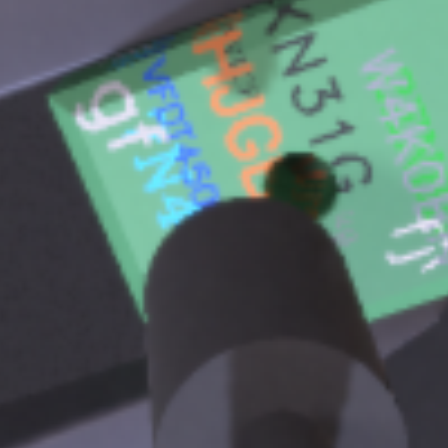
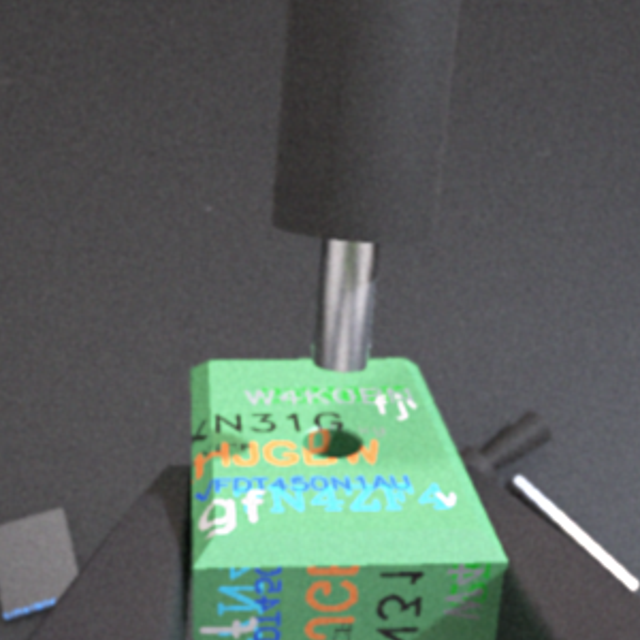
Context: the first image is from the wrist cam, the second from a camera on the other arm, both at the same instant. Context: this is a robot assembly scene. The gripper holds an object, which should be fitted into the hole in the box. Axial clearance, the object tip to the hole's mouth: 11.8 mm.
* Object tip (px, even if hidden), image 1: [236, 241]
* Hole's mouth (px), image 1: [300, 187]
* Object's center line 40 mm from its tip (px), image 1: [273, 422]
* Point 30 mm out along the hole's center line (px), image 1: [268, 296]
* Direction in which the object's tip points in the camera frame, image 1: [-0.01, -0.26, 0.97]
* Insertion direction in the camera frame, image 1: [0.16, -0.25, 0.95]
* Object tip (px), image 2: [339, 364]
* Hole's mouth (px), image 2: [331, 441]
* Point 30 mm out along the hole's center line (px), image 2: [344, 179]
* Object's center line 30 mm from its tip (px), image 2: [366, 64]
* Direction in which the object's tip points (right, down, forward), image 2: [-0.06, 0.97, 0.22]
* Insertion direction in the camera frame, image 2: [-0.01, 0.93, 0.37]
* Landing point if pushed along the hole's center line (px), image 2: [334, 464]
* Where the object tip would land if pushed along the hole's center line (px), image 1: [250, 202]
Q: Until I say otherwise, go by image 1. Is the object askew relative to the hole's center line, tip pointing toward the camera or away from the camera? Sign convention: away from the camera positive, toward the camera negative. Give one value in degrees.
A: 3
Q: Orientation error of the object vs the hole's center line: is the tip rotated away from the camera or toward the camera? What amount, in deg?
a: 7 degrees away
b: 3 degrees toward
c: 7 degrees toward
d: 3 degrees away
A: d
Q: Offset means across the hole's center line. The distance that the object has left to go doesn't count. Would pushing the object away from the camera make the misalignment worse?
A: Yes
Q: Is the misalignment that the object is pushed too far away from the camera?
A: Yes
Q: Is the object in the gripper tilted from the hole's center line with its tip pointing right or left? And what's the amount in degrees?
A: Left, 9 degrees
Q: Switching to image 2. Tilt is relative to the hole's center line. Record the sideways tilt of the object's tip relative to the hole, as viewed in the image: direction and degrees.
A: Left, 2°
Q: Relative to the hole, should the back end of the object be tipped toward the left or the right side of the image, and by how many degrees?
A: Toward the left side, 2 degrees
